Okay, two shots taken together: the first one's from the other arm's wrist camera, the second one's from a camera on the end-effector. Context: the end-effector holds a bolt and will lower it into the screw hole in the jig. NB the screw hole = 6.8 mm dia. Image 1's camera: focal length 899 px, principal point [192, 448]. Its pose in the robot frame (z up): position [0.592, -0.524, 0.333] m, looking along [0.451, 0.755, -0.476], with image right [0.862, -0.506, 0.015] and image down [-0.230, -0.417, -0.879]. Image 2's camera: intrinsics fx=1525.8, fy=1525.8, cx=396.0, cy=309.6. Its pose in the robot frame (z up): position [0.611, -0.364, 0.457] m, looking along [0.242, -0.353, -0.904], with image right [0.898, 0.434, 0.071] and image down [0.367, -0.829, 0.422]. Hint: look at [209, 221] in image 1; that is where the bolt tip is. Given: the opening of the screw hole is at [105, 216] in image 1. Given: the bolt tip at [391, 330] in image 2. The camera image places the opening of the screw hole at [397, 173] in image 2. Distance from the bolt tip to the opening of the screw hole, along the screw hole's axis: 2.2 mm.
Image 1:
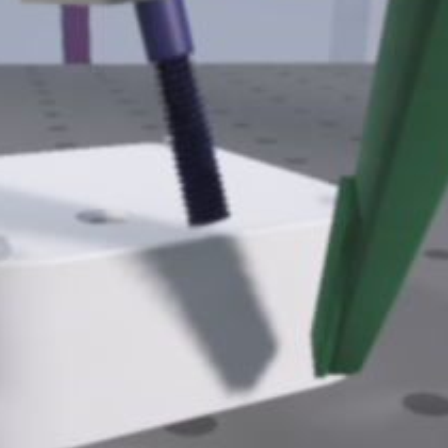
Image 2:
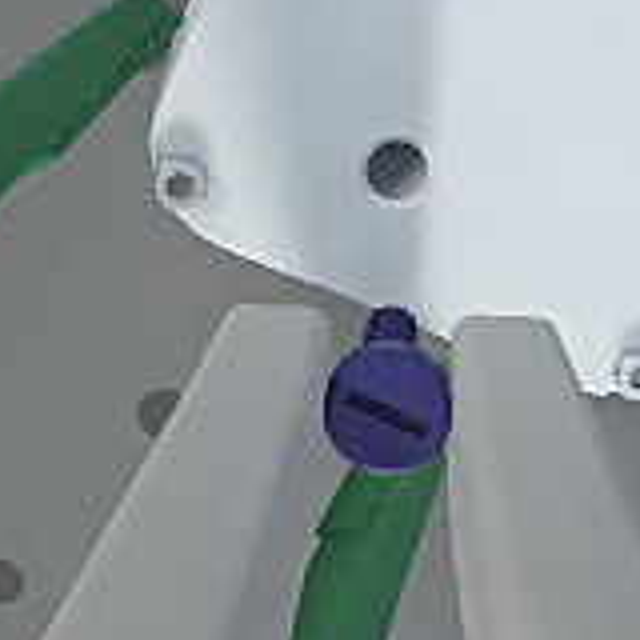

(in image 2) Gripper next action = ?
Tilt the bolt's tail end 15° away from the camera, pivoting on its tip. Shift the bolt 3.7 mm right and 17.4 mm towards the camera. Then guide it straight in.
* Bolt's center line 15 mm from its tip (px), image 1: [181, 99]
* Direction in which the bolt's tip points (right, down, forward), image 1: [0.24, 0.89, 0.39]
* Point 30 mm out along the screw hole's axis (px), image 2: [421, 286]
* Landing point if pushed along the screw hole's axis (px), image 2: [390, 321]
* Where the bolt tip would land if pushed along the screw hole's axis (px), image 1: [209, 238]
